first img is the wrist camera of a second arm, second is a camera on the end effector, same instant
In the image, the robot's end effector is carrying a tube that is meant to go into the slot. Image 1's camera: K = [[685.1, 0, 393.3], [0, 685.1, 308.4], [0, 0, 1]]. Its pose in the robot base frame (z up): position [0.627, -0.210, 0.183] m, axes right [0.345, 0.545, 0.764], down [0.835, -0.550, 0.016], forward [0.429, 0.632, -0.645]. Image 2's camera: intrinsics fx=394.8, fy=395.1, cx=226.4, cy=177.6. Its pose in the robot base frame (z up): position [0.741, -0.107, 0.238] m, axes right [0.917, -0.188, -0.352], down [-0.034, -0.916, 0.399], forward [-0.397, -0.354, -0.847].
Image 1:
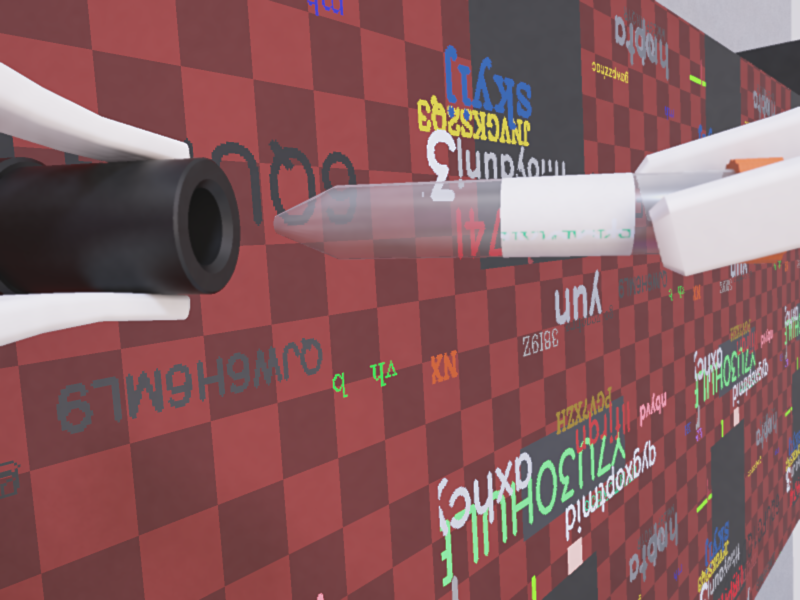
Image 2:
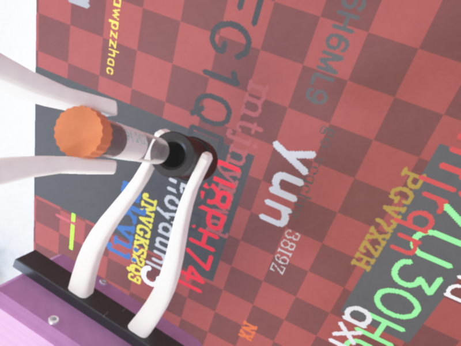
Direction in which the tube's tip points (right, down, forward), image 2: [0.16, 0.01, 0.99]
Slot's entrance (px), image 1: (211, 226)
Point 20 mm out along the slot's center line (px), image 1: (341, 222)
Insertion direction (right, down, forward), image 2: [0.16, 0.01, 0.99]
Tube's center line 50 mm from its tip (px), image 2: (107, 138)
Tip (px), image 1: (277, 224)
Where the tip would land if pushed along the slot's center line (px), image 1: (211, 226)
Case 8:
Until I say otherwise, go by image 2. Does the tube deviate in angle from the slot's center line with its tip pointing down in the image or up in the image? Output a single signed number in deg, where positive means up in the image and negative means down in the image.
0.0
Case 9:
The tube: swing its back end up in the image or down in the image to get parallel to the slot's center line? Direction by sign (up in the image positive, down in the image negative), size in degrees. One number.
0.0
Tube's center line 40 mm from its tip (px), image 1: (561, 216)
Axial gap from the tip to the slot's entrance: 10.3 mm
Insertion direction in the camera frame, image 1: [-0.98, 0.00, 0.22]
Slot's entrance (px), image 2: (171, 154)
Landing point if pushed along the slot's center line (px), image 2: (171, 154)
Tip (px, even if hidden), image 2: (164, 152)
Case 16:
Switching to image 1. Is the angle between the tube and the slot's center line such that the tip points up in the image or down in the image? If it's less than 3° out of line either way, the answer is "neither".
neither
